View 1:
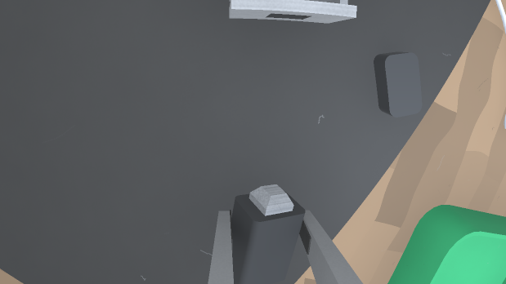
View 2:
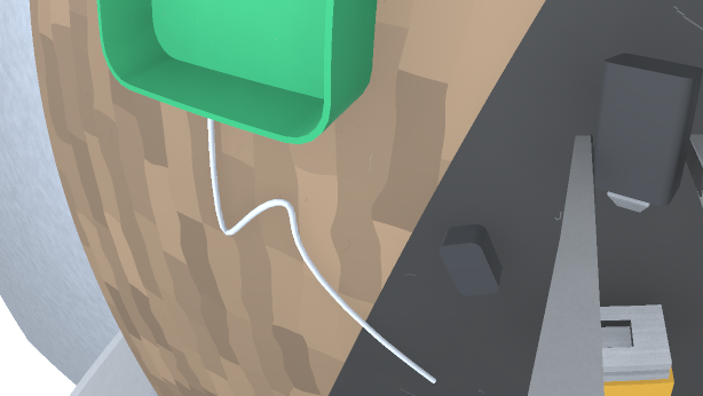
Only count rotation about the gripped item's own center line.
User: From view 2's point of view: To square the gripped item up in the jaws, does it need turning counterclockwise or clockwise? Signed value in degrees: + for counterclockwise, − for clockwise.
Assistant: 24
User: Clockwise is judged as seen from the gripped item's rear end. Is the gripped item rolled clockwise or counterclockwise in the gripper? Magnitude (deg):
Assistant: 24° clockwise
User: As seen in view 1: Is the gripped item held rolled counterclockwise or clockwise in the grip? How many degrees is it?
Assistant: 24° counterclockwise
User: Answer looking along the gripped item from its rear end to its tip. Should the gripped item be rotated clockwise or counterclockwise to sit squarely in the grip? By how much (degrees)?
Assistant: 24° counterclockwise
